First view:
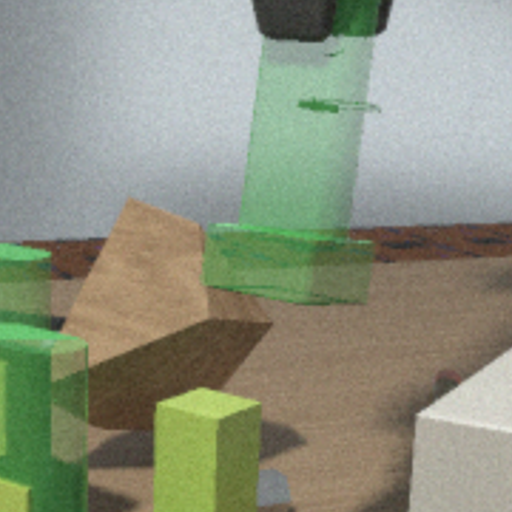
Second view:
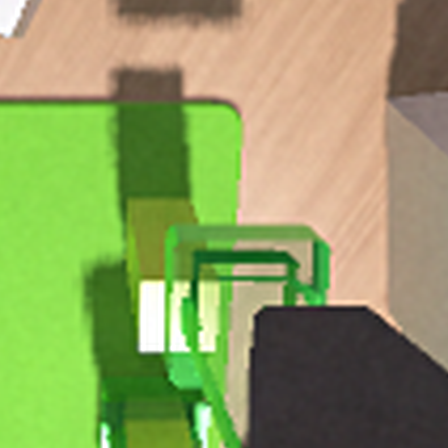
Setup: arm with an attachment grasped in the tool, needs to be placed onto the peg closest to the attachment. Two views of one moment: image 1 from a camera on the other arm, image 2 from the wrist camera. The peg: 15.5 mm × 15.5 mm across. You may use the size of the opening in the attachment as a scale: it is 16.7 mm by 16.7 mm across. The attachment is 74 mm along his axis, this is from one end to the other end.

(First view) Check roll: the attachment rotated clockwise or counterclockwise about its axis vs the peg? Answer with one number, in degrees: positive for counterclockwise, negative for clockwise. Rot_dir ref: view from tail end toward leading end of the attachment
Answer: 0
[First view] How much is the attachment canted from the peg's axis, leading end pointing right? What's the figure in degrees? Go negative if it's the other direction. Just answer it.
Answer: -5
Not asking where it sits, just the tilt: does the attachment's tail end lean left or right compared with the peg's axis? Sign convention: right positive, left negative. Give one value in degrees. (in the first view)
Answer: +5
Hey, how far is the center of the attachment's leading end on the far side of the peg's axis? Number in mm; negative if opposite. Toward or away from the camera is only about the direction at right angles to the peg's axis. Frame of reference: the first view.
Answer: +7.9
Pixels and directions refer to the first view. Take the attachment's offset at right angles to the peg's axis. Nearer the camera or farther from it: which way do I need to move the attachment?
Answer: Nearer the camera.
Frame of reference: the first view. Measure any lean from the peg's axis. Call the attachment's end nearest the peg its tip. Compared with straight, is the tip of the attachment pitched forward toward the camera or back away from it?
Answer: The tip is pitched forward toward the camera.
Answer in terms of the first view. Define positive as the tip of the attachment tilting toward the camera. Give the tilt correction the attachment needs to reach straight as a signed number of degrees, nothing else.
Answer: -7
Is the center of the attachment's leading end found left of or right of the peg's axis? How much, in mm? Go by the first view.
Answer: 14.5 mm right
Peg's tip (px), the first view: [209, 403]
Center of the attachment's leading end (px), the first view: [284, 294]
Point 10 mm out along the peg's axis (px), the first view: [210, 356]
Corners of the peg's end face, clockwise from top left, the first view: [155, 403], [201, 387], [261, 402], [217, 419]
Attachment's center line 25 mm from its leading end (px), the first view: [300, 175]
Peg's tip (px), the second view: [179, 317]
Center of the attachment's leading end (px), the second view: [237, 295]
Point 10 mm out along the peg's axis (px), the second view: [184, 339]
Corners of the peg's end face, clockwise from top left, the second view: [142, 282], [220, 282], [215, 351], [140, 351]
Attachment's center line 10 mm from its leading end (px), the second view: [246, 310]
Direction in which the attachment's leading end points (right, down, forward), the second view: [-0.01, -0.25, 0.97]
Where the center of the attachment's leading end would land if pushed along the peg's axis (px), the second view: [220, 250]
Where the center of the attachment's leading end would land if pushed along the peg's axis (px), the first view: [279, 395]
